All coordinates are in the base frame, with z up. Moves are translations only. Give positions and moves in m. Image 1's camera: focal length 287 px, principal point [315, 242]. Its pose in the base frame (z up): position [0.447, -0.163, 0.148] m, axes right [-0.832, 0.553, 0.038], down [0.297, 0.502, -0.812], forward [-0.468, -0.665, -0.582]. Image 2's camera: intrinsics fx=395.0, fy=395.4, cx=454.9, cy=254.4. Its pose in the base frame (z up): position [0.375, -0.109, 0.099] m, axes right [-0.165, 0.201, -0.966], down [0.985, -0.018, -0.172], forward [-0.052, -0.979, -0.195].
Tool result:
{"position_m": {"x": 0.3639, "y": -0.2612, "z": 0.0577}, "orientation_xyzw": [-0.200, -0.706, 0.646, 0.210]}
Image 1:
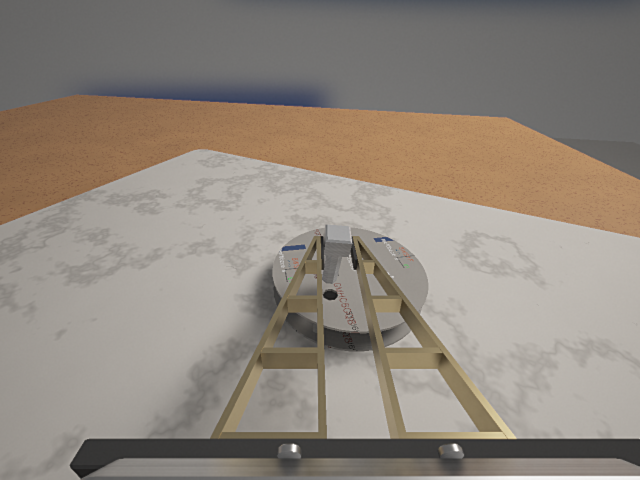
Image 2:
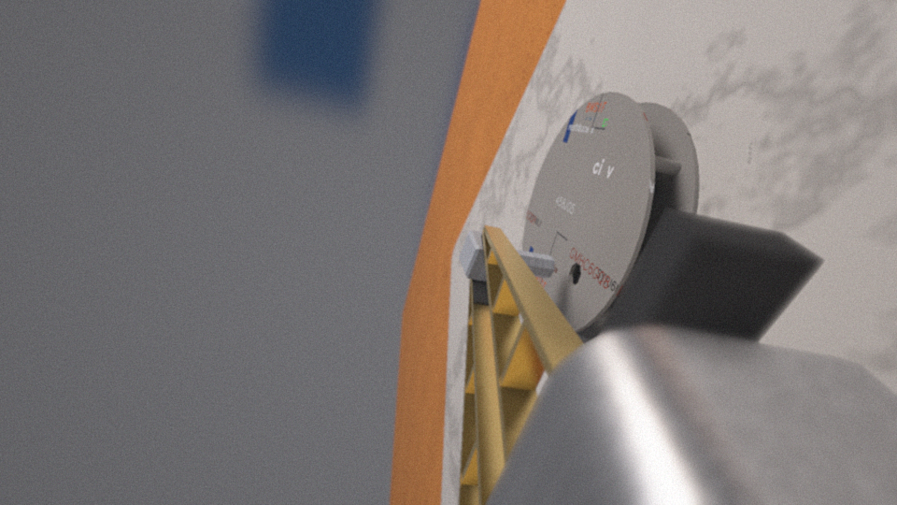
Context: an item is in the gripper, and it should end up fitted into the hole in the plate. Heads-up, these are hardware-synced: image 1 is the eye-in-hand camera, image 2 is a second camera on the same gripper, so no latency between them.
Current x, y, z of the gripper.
{"x": 0.3639, "y": -0.2612, "z": 0.0577}
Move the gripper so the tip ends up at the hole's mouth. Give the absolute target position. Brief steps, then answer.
Now at {"x": 0.3639, "y": -0.2612, "z": 0.0577}
Move by {"x": 0.0012, "y": 0.0042, "z": -0.0102}
x: 0.3639 + 0.0012 = 0.3651
y: -0.2612 + 0.0042 = -0.2570
z: 0.0577 - 0.0102 = 0.0475
Final answer: {"x": 0.3651, "y": -0.2570, "z": 0.0475}
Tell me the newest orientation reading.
[-0.200, -0.706, 0.646, 0.210]
